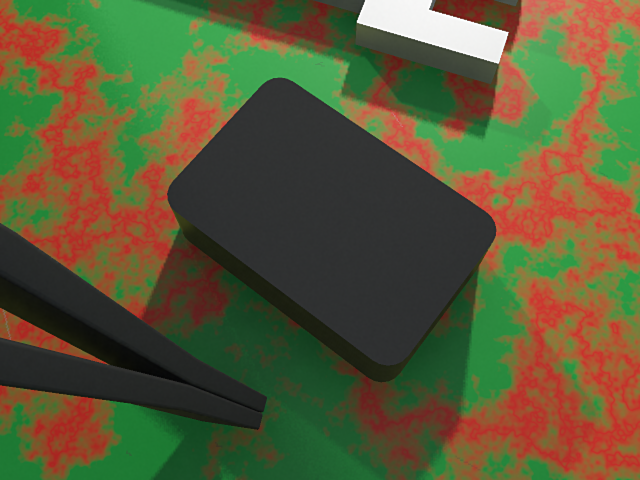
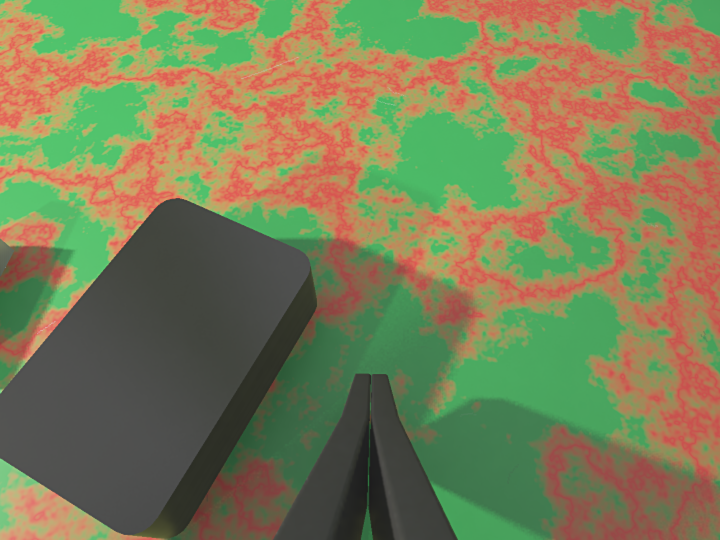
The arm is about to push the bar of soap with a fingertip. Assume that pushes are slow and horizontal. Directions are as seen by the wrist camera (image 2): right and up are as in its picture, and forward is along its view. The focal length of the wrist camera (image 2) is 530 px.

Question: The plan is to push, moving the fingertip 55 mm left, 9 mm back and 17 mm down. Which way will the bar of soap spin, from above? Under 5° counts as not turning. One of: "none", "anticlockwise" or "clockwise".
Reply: clockwise

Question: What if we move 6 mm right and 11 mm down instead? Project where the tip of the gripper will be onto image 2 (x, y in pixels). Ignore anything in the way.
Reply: (390, 451)

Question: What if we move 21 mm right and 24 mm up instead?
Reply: (445, 327)

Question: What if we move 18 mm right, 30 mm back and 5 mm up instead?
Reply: (454, 429)
